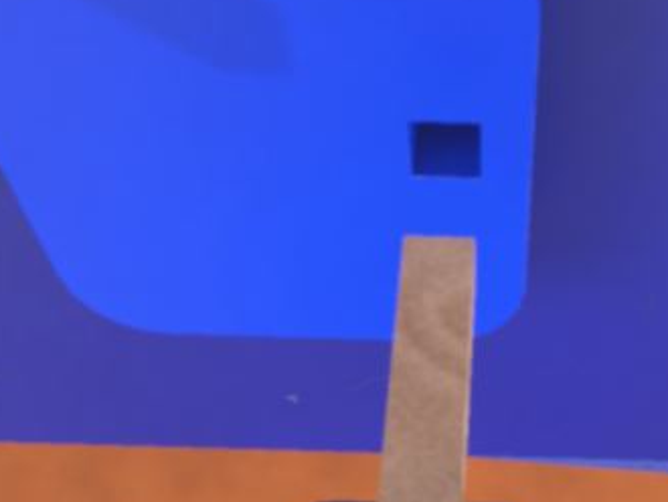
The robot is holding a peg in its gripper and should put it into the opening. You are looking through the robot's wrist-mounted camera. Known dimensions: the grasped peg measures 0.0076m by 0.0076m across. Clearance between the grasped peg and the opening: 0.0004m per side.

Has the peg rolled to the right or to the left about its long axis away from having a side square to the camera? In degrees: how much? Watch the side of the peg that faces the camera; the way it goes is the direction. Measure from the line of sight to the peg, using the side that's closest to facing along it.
Left, 5°
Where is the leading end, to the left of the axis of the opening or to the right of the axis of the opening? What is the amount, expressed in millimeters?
Right, 0.3 mm
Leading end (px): (440, 261)
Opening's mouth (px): (445, 151)
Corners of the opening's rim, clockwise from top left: (407, 121), (480, 124), (480, 179), (411, 176)
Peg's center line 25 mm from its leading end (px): (426, 453)
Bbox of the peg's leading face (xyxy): [403, 235, 474, 285]
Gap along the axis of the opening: 17.0 mm
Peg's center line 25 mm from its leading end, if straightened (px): (427, 454)
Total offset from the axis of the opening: 0.3 mm
